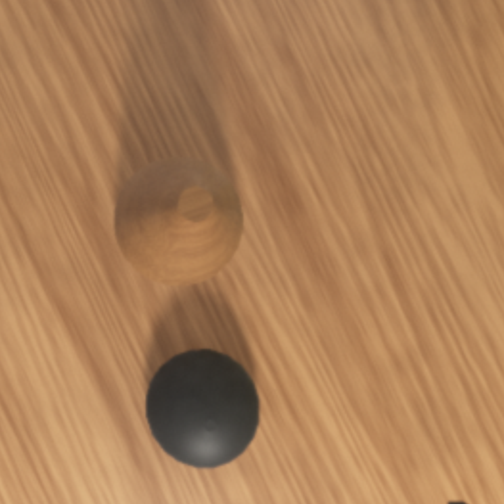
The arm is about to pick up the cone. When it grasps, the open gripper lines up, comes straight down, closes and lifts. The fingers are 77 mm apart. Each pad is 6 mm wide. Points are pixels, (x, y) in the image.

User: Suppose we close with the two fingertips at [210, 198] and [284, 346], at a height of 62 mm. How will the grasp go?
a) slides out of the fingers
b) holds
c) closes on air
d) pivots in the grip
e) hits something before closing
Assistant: e
